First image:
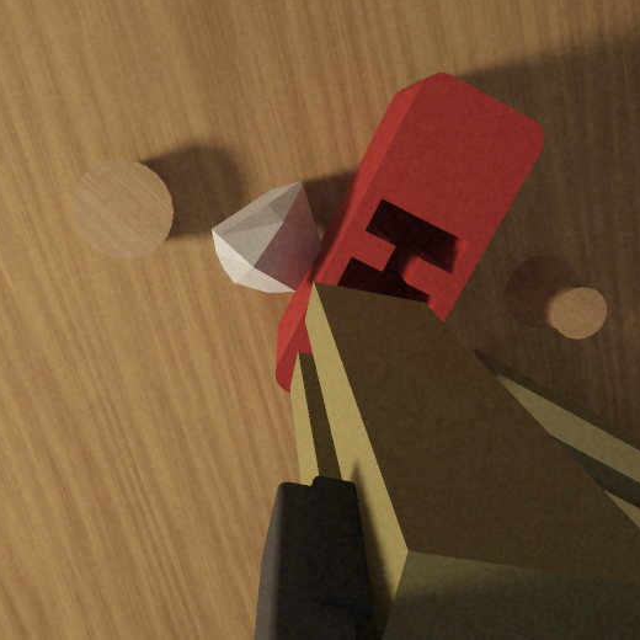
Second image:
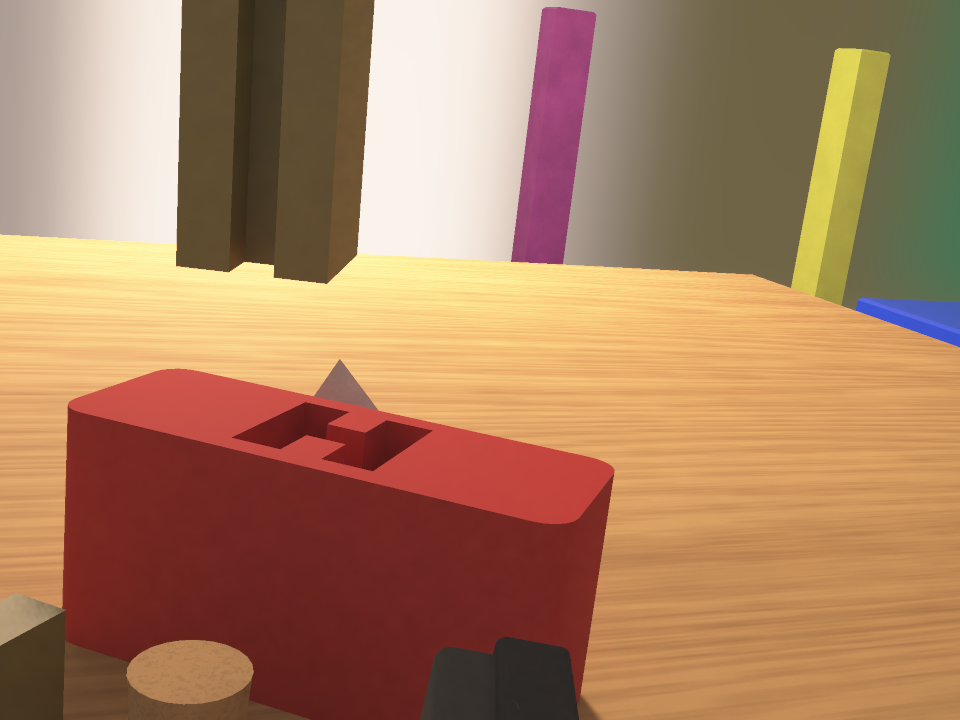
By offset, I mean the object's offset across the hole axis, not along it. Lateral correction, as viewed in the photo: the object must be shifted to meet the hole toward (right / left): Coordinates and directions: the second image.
Right
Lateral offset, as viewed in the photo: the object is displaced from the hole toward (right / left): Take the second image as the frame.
Left
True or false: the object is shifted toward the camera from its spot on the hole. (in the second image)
False
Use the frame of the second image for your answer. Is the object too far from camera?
Yes
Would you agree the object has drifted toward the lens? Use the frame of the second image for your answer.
No
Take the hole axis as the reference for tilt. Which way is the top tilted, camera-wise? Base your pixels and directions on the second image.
Toward the camera.
